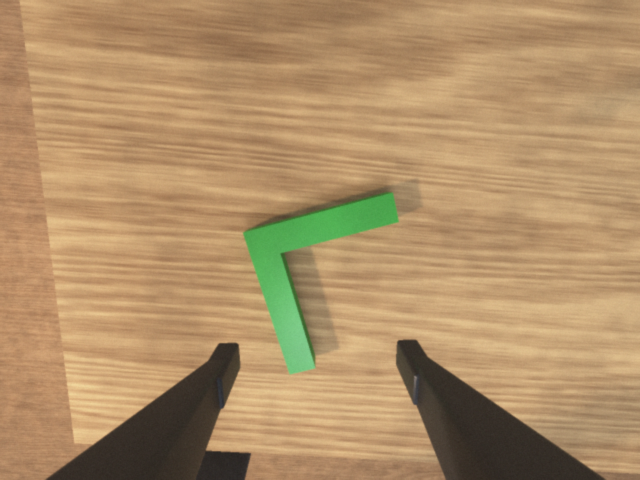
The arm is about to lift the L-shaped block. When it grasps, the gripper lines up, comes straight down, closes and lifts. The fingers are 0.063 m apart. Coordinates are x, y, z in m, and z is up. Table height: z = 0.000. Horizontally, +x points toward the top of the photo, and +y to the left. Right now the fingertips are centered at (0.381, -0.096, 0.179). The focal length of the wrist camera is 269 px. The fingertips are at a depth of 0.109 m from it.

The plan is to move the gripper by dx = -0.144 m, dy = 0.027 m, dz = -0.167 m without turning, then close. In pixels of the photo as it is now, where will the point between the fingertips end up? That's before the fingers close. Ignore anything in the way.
(293, 376)

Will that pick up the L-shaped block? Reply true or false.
false

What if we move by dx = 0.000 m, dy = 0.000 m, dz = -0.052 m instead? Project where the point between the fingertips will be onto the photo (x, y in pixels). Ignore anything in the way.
(317, 299)

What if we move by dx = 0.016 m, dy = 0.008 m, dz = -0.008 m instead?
(298, 309)

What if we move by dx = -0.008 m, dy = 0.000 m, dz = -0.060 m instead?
(317, 306)

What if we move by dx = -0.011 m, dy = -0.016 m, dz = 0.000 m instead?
(357, 378)
